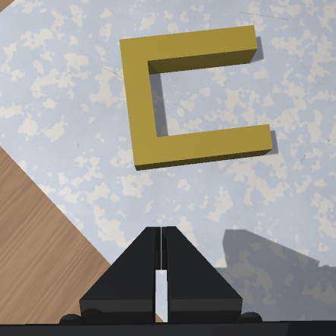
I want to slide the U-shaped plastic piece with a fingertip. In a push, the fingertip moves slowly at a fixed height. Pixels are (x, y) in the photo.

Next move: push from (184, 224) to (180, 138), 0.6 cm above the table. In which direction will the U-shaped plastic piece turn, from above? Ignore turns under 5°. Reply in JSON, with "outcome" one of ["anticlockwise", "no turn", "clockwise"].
{"outcome": "no turn"}
